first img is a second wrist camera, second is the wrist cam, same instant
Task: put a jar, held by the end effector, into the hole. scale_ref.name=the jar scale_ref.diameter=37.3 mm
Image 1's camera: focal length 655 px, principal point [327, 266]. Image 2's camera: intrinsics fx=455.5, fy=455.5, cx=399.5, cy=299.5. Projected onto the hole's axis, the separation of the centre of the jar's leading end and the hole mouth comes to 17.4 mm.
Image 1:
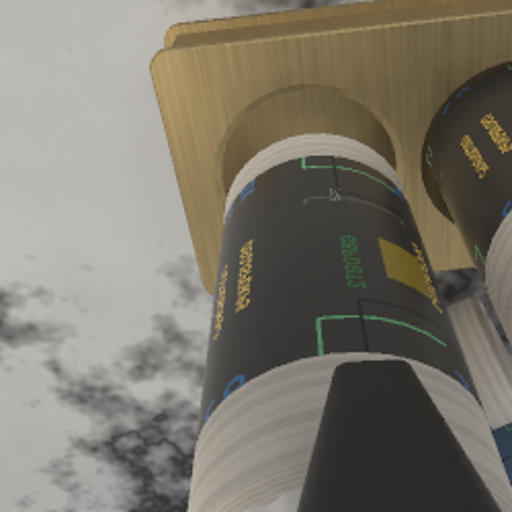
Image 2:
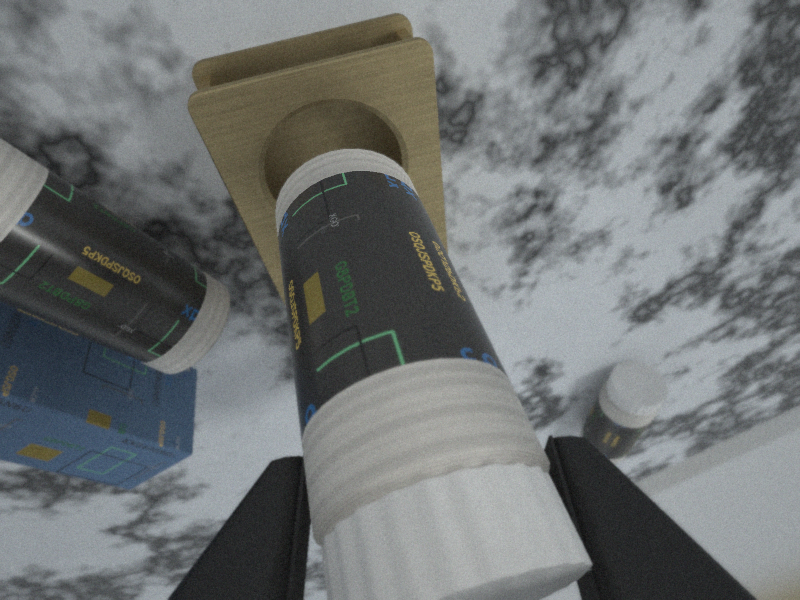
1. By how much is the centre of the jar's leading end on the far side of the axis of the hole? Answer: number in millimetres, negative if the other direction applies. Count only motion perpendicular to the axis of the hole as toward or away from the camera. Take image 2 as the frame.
0
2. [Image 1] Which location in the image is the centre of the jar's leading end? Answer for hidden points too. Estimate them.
[316, 214]
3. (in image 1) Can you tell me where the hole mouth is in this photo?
[310, 177]
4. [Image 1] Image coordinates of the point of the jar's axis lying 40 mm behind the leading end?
[330, 339]
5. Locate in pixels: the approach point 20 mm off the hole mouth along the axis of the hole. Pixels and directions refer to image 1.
[314, 220]
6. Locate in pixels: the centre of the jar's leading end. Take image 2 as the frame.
[347, 210]
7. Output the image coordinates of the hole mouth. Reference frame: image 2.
[336, 174]
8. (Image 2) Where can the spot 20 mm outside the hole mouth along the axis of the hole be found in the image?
[348, 214]
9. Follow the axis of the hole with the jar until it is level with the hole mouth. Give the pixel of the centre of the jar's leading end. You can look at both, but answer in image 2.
[336, 175]
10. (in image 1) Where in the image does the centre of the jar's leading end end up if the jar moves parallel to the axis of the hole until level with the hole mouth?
[312, 177]
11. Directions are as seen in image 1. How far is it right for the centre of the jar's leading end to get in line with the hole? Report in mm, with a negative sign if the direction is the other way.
0
